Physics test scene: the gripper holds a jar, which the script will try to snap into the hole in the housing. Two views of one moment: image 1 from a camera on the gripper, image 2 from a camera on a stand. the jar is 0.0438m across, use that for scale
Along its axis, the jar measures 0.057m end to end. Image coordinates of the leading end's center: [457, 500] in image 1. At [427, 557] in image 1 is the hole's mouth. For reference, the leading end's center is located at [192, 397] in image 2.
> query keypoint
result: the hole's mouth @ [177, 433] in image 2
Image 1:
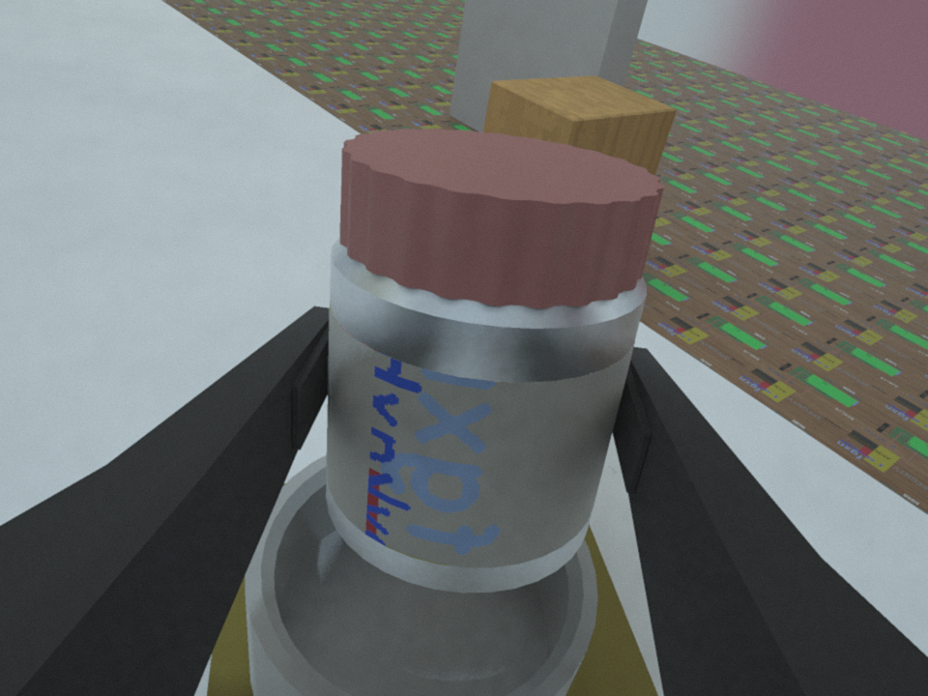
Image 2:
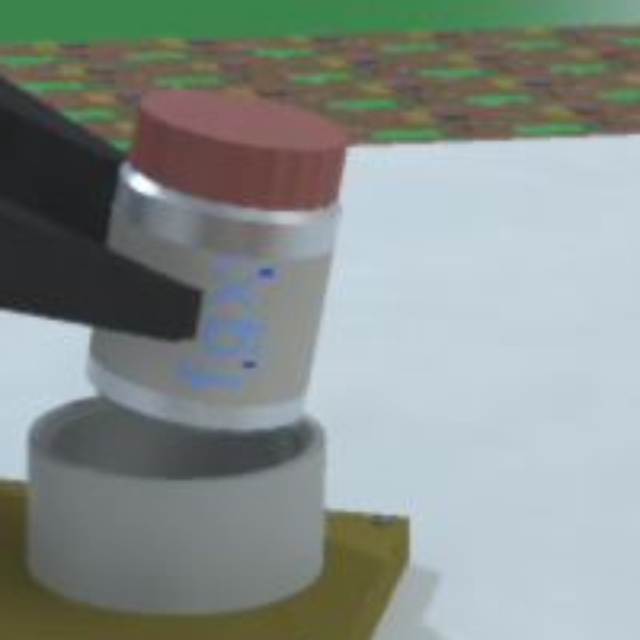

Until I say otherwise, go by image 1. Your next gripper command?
Tilt the jar's upper end 4° to the right and 8° toward the viewer, pivoting on its leading end. Move the jar 3.1 mm to the left and 5.5 mm toward the viewer. Then push it straight in.
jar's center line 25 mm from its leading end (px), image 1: [474, 372]
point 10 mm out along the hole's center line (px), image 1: [434, 518]
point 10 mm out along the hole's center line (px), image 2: [177, 385]
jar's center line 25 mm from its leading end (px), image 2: [215, 276]
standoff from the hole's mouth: 9.3 mm
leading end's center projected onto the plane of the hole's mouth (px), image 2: [192, 442]
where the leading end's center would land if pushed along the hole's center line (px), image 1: [449, 535]
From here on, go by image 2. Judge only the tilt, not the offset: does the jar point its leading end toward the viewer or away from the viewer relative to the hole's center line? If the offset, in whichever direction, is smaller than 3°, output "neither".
neither
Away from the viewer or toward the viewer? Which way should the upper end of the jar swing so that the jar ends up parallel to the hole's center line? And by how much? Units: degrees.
away, 1°
